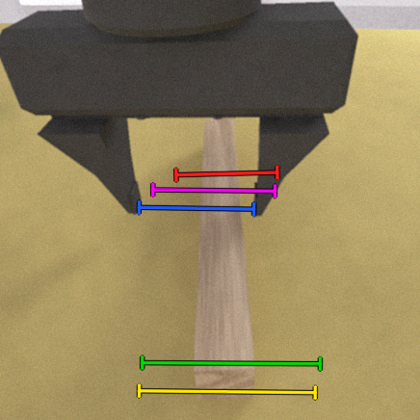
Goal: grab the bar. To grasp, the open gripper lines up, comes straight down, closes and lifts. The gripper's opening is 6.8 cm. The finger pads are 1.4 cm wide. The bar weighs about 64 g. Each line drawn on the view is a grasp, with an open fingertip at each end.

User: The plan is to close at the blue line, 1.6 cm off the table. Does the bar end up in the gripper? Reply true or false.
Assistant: true
